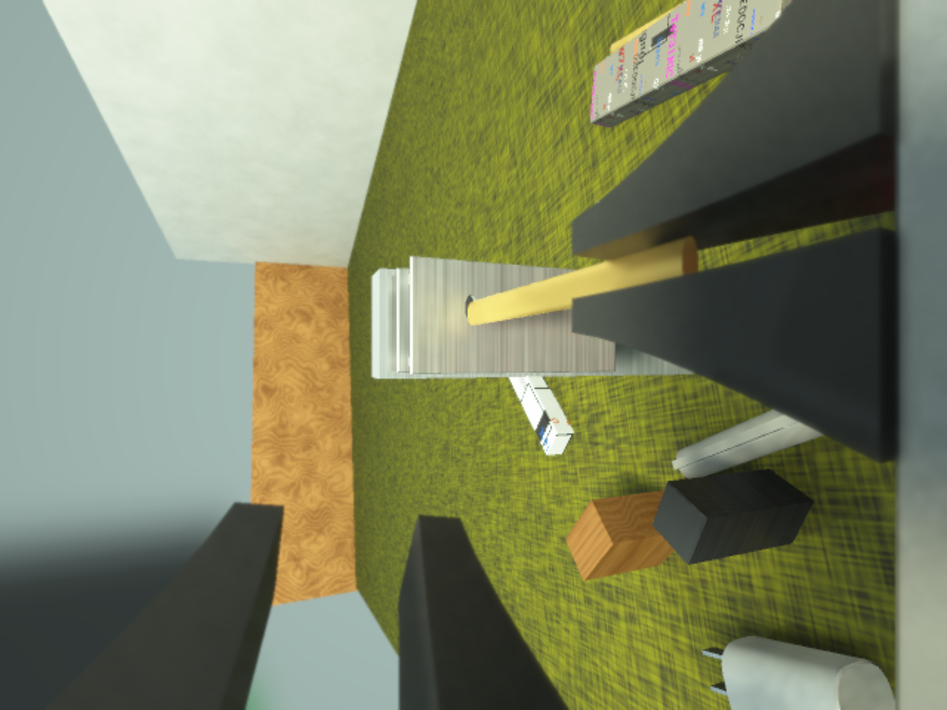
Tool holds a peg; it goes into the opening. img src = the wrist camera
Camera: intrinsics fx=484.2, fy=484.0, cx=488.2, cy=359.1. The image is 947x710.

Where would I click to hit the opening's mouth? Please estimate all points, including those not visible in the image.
(470, 308)
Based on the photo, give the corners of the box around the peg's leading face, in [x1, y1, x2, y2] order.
[467, 301, 477, 325]
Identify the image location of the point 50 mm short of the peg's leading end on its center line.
(564, 291)
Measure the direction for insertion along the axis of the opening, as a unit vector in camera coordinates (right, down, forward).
[-0.38, 0.00, 0.93]
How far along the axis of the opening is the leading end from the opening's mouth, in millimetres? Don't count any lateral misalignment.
1.2 mm
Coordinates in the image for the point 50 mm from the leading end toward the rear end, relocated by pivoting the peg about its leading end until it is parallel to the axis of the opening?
(559, 291)
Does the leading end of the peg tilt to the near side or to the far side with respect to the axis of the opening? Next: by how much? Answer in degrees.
Near side, 1°
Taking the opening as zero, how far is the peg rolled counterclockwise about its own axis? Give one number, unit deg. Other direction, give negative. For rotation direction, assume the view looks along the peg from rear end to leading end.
0
